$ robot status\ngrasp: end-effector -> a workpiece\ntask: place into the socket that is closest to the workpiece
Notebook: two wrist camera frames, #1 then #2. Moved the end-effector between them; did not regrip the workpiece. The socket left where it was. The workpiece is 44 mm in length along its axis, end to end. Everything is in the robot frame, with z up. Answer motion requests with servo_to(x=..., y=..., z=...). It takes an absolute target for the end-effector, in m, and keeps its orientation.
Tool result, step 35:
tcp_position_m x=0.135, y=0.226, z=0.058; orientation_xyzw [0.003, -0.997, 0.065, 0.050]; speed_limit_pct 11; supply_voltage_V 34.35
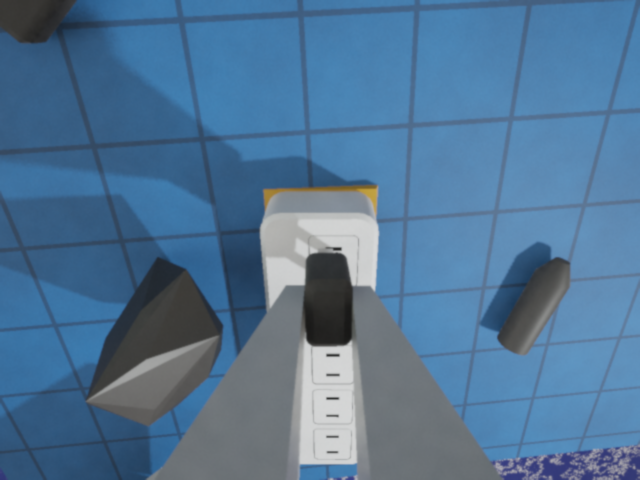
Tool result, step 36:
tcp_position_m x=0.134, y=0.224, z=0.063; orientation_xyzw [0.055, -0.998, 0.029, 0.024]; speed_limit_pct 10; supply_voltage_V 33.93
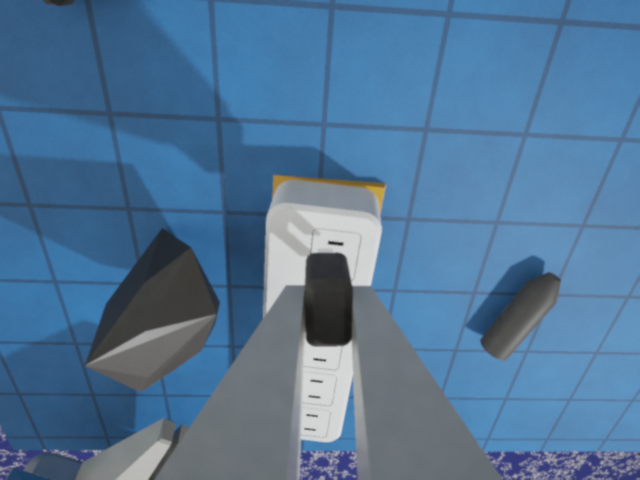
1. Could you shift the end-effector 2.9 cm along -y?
servo_to(x=0.134, y=0.195, z=0.063)
